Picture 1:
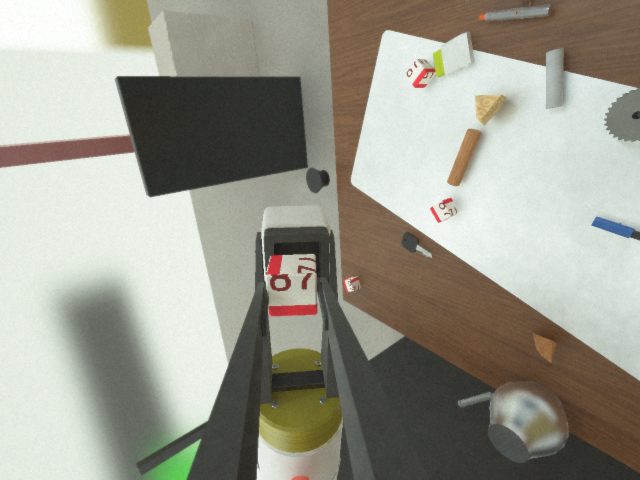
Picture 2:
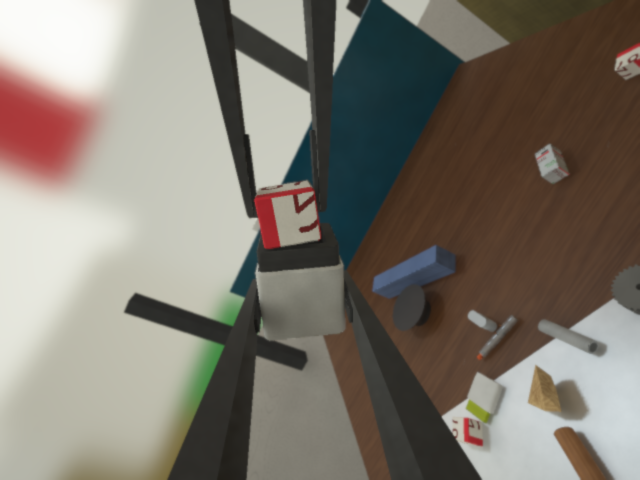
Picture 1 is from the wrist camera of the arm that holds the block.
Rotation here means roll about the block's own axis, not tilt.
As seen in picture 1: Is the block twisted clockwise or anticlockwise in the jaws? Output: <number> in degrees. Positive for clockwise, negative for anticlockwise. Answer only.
0.0

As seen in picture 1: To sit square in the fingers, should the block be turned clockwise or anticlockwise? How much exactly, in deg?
0.0 degrees
